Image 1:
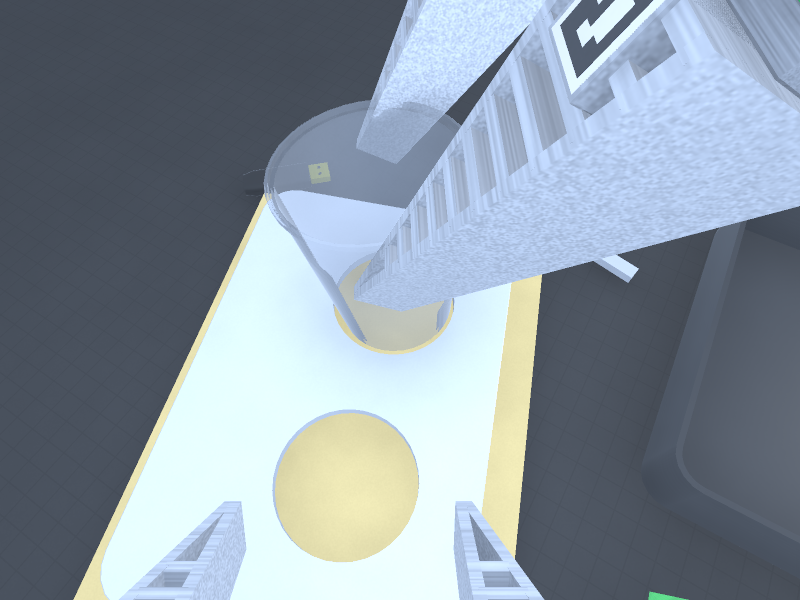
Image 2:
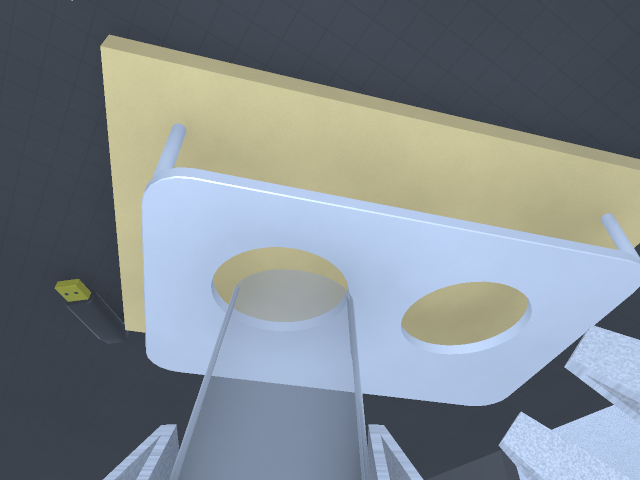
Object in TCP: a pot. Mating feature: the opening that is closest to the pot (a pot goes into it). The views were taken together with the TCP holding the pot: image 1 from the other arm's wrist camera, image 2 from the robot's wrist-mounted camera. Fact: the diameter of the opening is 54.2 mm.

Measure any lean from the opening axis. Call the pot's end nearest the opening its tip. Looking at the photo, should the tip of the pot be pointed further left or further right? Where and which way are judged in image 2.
It should be pointed further left.
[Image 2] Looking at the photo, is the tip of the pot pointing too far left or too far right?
It's pointing too far right.
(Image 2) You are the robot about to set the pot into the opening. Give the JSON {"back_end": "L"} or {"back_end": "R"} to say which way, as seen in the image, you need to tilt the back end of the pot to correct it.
{"back_end": "R"}
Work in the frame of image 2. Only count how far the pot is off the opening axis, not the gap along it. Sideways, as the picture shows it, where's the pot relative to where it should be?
Too far right
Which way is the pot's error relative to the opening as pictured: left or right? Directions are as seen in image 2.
Right
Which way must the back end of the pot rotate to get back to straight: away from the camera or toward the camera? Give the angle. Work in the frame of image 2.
Toward the camera, 7°
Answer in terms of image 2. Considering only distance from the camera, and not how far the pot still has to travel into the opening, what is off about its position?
It is too close to the camera
